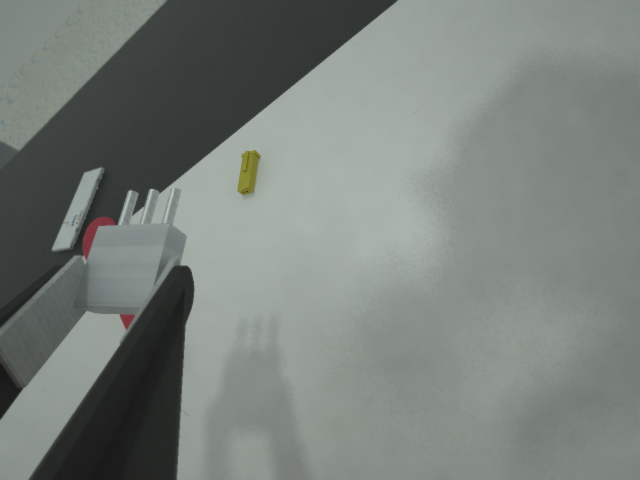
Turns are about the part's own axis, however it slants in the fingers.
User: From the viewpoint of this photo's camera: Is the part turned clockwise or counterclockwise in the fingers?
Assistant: counterclockwise
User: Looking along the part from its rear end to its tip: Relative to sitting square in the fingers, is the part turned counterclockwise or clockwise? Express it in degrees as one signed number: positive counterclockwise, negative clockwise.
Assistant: +14
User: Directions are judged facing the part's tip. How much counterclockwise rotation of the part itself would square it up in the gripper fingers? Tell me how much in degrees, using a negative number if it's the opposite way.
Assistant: +14
